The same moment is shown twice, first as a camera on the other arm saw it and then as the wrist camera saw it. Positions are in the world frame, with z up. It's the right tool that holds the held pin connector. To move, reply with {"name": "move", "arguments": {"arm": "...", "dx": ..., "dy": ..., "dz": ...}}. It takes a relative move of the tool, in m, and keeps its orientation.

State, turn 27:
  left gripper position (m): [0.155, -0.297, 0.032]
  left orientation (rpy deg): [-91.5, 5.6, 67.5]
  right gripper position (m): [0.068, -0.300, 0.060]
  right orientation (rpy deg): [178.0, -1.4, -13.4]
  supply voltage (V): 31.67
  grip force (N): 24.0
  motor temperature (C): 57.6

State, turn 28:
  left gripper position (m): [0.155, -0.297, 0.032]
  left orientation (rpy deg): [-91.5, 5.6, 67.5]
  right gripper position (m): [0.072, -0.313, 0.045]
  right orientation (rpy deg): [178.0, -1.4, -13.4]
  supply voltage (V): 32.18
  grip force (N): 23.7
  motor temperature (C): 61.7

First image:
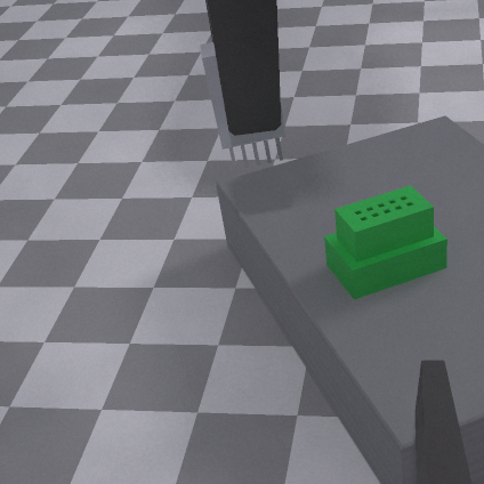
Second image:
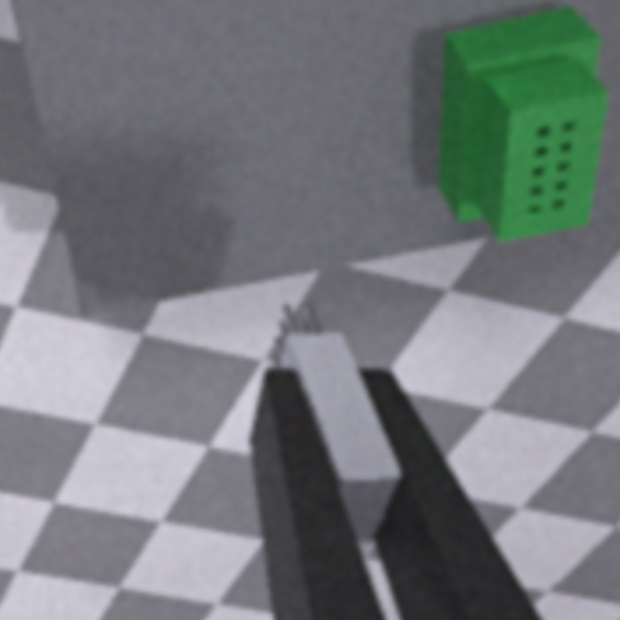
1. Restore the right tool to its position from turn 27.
{"name": "move", "arguments": {"arm": "right", "dx": -0.004, "dy": 0.013, "dz": 0.015}}
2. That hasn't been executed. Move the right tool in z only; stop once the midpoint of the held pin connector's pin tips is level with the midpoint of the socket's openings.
{"name": "move", "arguments": {"arm": "right", "dx": 0.000, "dy": 0.000, "dz": -0.001}}
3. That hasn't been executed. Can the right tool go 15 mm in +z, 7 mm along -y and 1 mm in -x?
{"name": "move", "arguments": {"arm": "right", "dx": -0.001, "dy": -0.007, "dz": 0.015}}
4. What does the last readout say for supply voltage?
32.18 V
